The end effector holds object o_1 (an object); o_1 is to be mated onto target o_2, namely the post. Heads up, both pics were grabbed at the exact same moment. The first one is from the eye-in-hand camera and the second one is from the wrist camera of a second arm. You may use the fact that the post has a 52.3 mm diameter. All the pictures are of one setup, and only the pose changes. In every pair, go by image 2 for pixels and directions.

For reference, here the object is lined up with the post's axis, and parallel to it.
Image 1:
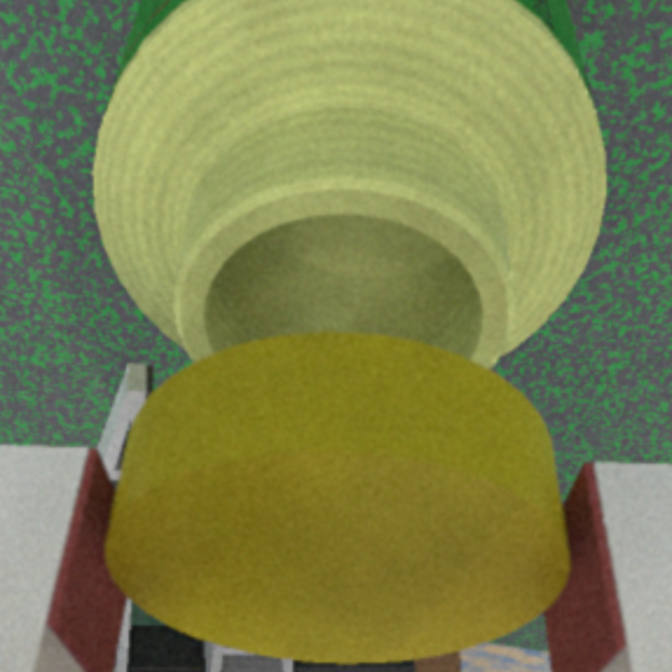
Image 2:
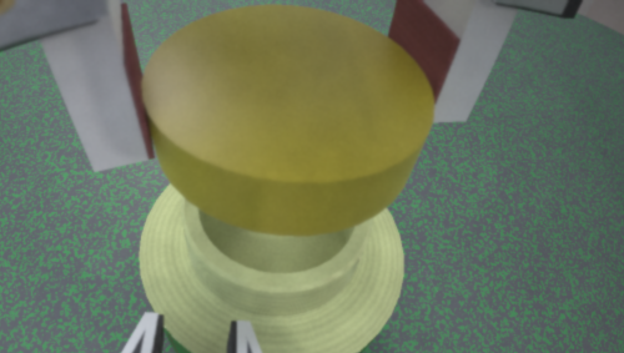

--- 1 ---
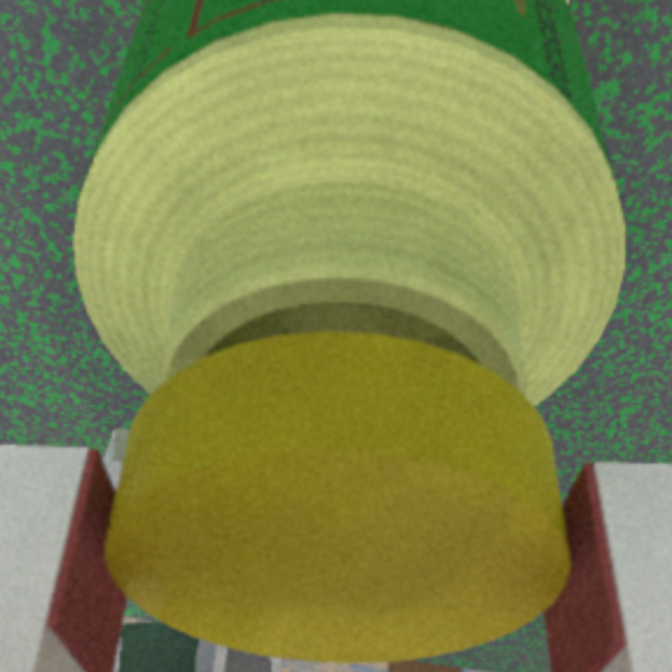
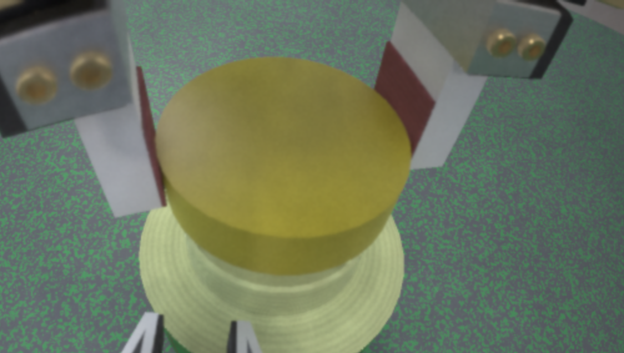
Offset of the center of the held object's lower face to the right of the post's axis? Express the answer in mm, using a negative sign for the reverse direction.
-0.1
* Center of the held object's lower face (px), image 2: (280, 174)

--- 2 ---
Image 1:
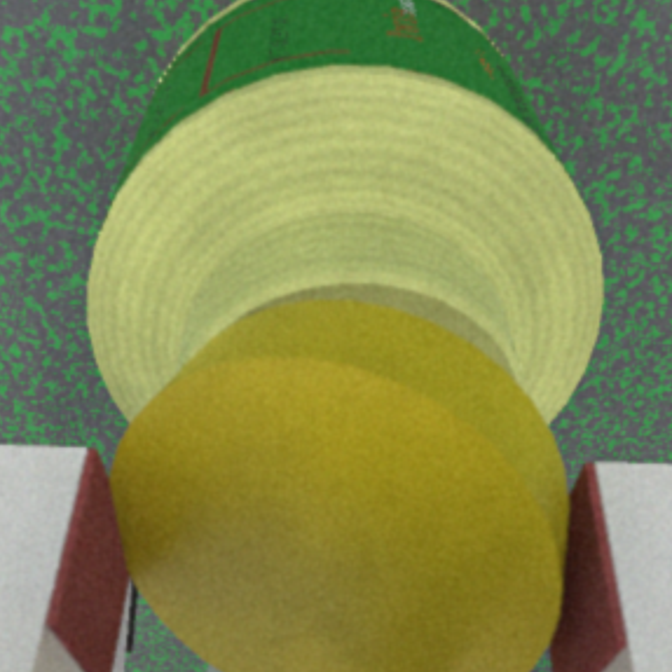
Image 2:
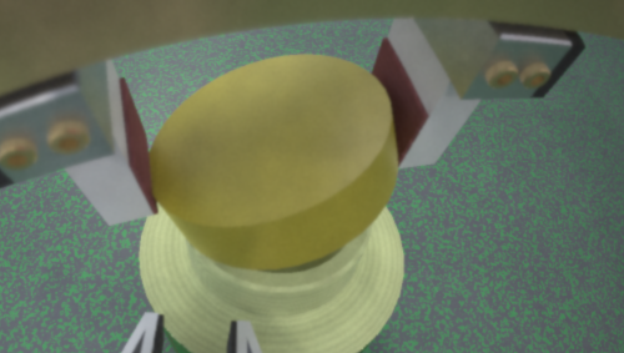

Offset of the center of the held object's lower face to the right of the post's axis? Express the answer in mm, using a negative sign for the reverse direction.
0.0
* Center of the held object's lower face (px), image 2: (281, 171)

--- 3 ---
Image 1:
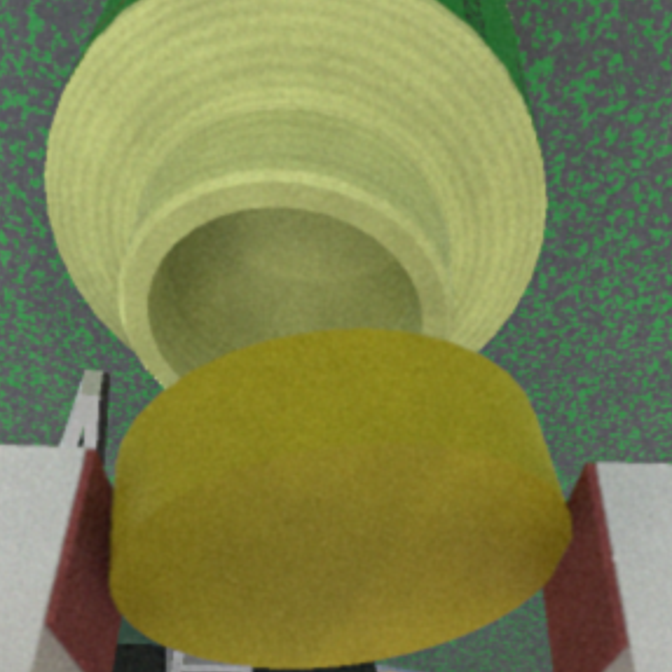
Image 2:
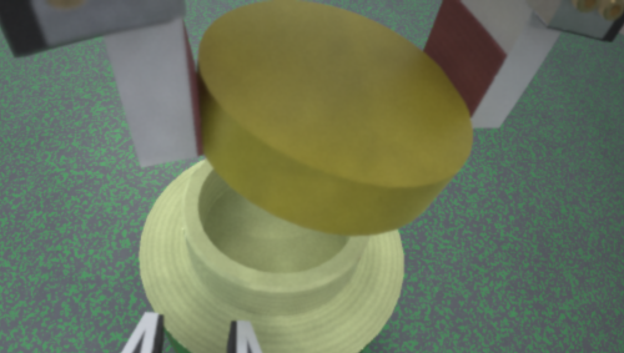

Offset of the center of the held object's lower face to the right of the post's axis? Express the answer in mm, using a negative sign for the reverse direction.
7.9
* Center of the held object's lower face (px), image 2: (322, 126)

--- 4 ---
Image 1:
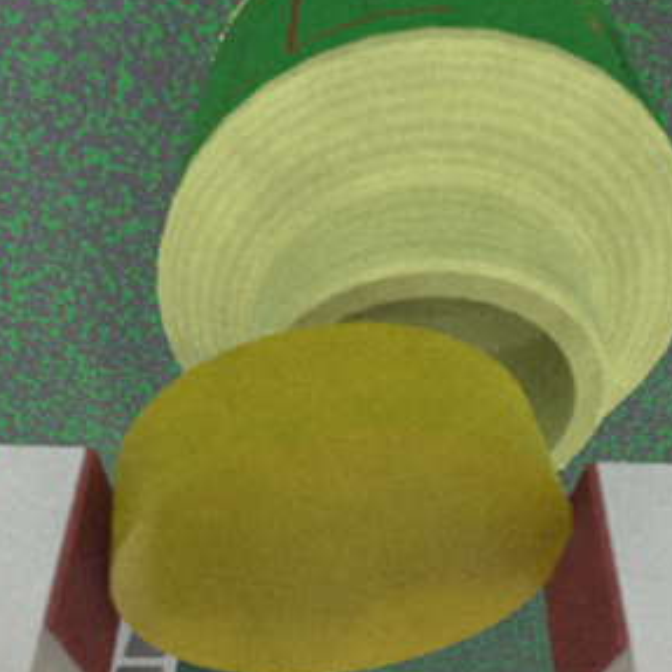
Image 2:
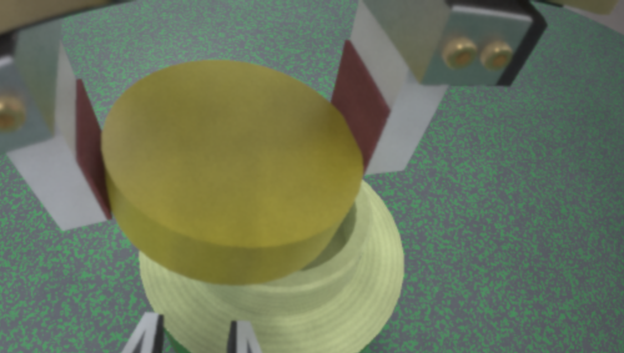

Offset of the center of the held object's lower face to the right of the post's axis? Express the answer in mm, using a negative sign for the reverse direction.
-13.0
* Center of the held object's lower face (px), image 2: (226, 180)

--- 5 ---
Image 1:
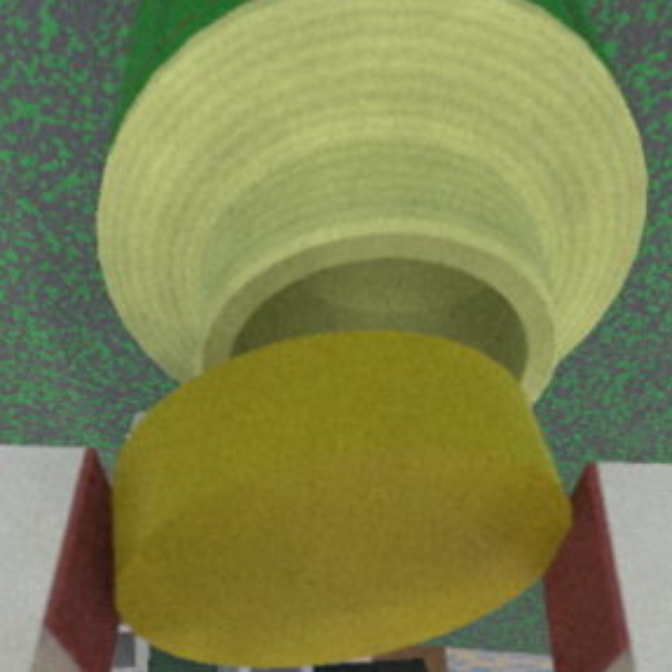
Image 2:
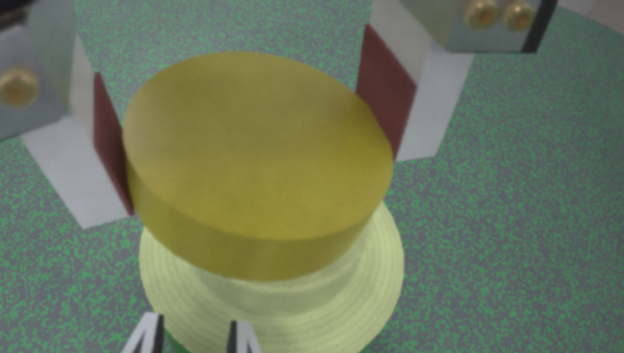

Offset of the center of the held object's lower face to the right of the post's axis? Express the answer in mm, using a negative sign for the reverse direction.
-6.9
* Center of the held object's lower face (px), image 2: (251, 174)
